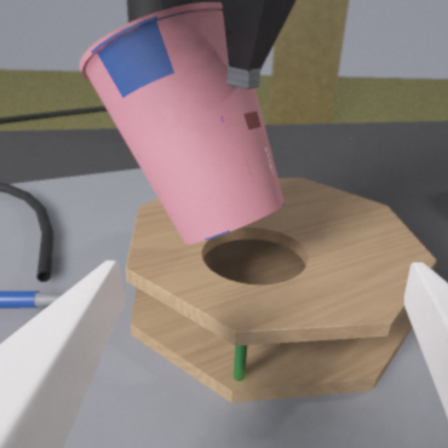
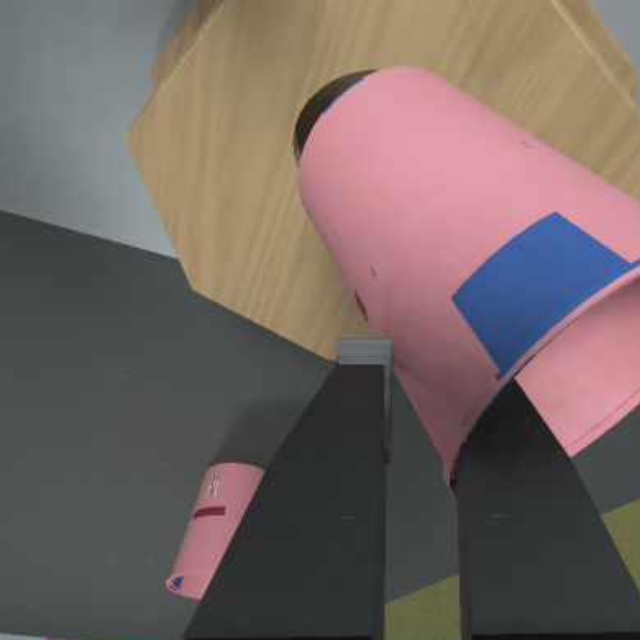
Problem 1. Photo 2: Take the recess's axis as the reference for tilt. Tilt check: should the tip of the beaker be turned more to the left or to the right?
right

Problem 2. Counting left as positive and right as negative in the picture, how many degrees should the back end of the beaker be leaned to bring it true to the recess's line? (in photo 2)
32°

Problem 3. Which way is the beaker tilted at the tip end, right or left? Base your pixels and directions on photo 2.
Left

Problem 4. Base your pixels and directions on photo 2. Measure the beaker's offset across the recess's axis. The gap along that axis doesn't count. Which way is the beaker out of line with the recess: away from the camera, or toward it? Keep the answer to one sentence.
It is out of line toward the camera.
